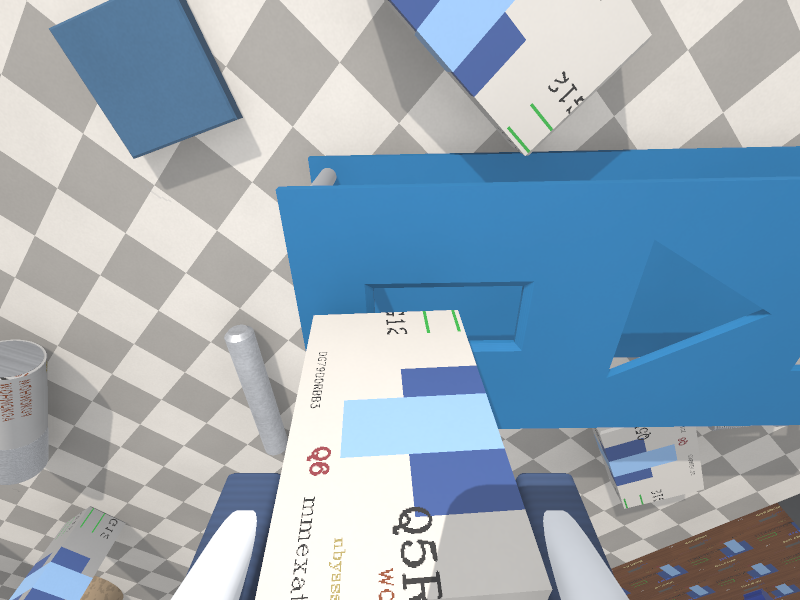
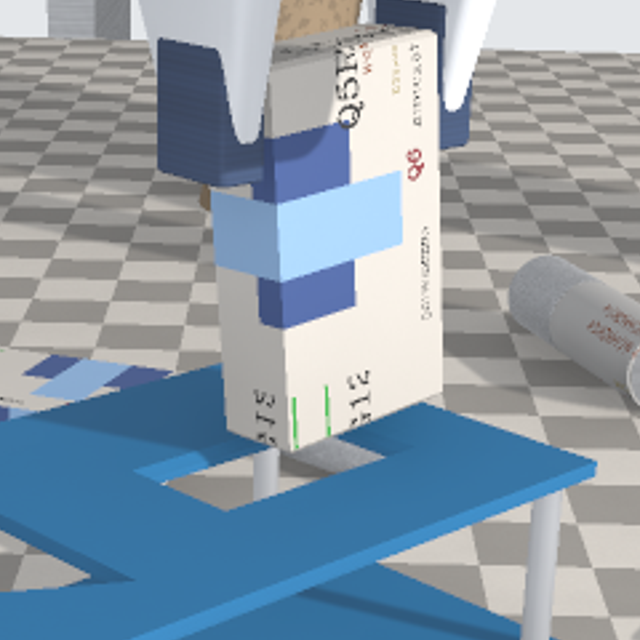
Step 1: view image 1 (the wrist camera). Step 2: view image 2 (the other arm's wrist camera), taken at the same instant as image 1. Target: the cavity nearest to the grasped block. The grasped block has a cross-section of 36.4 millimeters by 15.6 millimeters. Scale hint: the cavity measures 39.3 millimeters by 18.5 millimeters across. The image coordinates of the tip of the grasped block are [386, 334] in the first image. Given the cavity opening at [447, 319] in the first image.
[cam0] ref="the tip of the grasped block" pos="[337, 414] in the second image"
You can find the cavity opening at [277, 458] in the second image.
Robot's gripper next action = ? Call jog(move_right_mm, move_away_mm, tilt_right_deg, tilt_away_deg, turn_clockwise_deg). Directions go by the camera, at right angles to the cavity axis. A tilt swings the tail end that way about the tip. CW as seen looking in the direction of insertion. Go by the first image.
jog(16.4, -1.3, -4, -2, -1)
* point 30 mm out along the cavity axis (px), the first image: [463, 402]
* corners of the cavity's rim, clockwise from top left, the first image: [372, 290], [525, 288], [515, 345], [376, 347]
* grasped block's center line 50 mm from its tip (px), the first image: [399, 534]
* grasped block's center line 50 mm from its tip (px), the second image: [324, 120]
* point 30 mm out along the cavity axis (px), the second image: [280, 281]
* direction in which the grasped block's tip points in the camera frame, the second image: [0.05, 0.91, 0.42]
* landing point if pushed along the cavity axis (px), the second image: [336, 432]
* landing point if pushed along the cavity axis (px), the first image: [387, 327]
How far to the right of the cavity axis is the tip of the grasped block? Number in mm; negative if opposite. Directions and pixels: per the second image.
+9.9
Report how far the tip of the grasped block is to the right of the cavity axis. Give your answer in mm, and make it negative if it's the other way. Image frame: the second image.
+9.9
